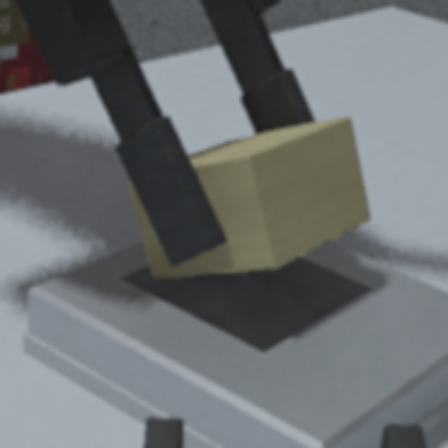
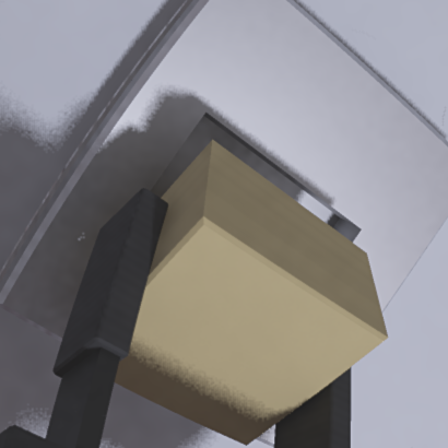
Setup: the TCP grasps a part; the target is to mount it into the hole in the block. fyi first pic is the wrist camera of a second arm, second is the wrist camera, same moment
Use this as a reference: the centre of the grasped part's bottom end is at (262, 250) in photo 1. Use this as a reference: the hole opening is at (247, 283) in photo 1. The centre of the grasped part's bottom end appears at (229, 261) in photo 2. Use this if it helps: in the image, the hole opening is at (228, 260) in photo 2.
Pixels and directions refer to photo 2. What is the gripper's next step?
Tilt the part's back end 16° right and 20° up in the image, pivoting on its leading end. Move the part 3 mm down in the image. Then push it straight in.
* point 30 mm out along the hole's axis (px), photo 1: (260, 188)
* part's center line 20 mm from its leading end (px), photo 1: (246, 182)
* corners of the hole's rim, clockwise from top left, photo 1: (119, 278), (234, 227), (373, 289), (264, 353)
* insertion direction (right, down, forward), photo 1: [-0.07, 0.80, 0.59]
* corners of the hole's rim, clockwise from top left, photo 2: (206, 111), (361, 229), (251, 388), (82, 295)
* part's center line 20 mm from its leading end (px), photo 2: (227, 319)
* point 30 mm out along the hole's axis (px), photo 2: (264, 300)
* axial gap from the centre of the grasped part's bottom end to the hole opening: 10 mm
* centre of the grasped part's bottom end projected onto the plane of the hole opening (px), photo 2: (219, 250)
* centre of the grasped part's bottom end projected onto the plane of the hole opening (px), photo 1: (257, 281)

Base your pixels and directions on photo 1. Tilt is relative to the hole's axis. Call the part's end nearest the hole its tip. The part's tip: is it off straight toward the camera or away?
Toward, by 16°.

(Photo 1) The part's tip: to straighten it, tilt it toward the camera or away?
Away, by 16°.
